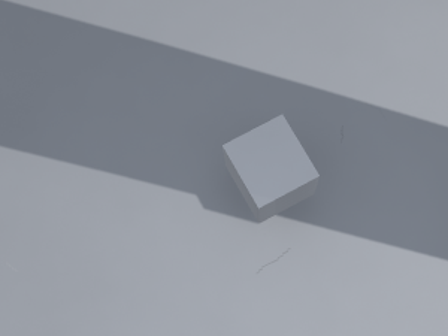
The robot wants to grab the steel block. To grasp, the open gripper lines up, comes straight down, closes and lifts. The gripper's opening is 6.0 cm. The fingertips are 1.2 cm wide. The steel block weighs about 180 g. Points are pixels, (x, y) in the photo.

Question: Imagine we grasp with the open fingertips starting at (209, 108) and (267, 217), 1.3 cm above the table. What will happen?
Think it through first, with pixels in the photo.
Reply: Way in: clear.
The fingers overlap it by 0.9 cm from their tips.
Width at the pads: 3.4 cm
Once gripped, the pads press on it head-on.
Weight: about 180 g
Center of mass: (270, 170), 1.3 cm horizontally from the middle of where it's gripped
The pads can hold that.
Answer: It's held firmly, and lifts cleanly.
